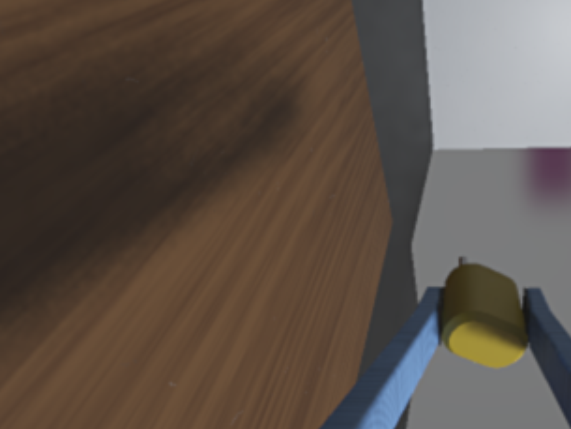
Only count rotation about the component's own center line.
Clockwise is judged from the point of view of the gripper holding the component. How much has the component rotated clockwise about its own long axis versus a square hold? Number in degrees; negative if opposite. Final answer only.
+30
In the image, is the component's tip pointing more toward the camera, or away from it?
away
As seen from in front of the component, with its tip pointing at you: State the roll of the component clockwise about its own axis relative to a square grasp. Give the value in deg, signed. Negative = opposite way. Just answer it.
-30
